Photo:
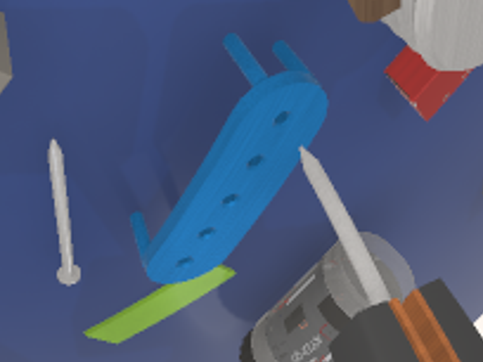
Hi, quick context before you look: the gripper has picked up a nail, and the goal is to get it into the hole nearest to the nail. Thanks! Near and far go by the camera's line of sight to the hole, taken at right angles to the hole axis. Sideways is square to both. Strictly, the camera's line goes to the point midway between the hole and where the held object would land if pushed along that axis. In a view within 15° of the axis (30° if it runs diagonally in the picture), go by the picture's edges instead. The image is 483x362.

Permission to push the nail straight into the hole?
No. Tilt the nail's rear end 2° to the right and 4° nearer to the camera, pivoting on its tip. Then guide it straight in.
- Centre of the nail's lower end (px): [300, 146]
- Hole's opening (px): [282, 120]
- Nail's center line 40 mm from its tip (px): [369, 277]
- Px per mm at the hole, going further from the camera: 2.2
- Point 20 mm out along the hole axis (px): [316, 172]
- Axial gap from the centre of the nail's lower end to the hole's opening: 1.1 cm
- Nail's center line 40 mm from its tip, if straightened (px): [374, 270]
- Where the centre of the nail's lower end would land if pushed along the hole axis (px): [282, 120]
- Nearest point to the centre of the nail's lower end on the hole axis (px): [300, 146]
